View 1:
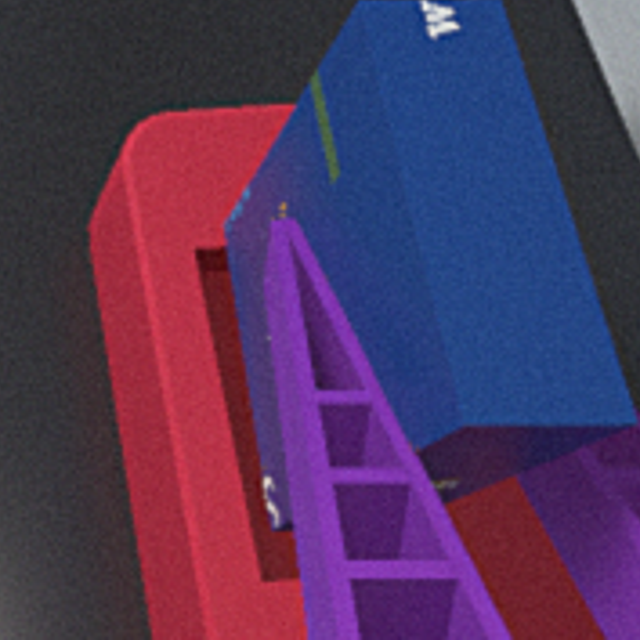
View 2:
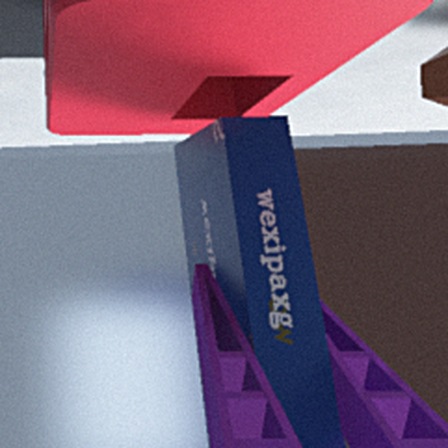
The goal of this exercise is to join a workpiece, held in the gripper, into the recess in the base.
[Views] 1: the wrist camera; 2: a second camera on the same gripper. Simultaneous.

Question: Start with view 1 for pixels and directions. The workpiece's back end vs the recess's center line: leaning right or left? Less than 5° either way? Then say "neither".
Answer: neither

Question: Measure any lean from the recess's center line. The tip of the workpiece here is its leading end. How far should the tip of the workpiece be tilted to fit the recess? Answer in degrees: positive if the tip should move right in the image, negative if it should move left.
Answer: -2°

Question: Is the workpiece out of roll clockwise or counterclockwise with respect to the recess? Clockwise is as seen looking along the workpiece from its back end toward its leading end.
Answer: clockwise

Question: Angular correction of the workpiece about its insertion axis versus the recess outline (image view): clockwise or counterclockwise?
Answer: counterclockwise

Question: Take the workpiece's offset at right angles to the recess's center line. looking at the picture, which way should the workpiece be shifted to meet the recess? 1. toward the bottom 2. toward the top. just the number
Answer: 1

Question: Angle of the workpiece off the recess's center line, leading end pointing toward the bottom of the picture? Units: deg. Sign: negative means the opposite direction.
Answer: 1

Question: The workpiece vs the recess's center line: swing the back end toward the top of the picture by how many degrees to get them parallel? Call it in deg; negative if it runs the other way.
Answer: -1
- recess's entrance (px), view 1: (288, 399)
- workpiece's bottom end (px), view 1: (297, 367)
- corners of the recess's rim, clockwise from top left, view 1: (193, 248), (310, 240), (396, 571), (261, 582)
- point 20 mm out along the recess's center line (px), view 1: (327, 372)
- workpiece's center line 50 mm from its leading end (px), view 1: (405, 266)
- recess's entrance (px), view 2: (224, 100)
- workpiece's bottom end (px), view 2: (224, 132)
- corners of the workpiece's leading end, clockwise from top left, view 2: (173, 145), (221, 117), (287, 115), (226, 144)
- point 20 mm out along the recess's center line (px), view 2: (234, 183)
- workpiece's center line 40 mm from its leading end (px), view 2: (248, 308)
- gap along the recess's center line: 7.2 mm
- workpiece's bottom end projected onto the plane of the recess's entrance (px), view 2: (220, 103)
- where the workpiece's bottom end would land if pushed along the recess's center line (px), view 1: (284, 377)

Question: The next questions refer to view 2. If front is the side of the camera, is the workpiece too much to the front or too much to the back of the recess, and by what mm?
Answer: Too much to the back, 2.7 mm.

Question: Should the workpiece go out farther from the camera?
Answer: No

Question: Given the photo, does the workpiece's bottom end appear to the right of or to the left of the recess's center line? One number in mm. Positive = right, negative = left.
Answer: -0.9

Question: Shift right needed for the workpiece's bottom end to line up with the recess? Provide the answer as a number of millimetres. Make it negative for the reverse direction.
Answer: 0.9
